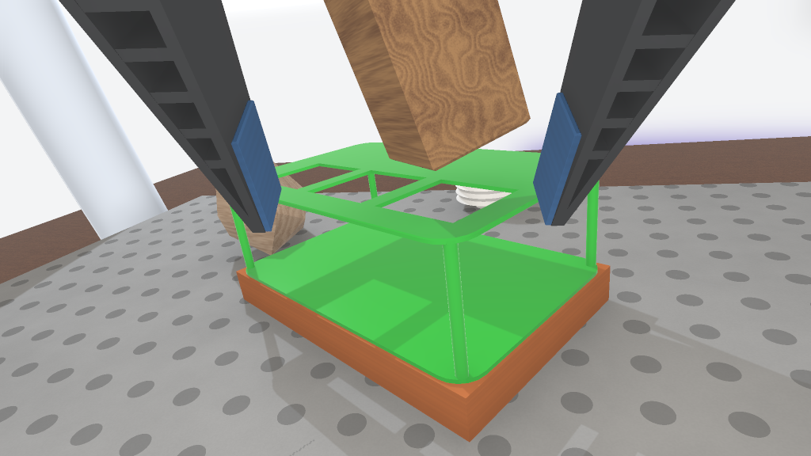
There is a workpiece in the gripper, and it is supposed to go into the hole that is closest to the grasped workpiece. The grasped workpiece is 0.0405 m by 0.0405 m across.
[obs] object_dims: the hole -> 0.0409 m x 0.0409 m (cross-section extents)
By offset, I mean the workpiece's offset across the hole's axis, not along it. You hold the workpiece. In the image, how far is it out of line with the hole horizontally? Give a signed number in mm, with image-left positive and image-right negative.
-5 mm
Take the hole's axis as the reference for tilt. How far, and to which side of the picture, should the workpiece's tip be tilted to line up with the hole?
14.4° to the left
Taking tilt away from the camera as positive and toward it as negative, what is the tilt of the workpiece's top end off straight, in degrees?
-3.8°
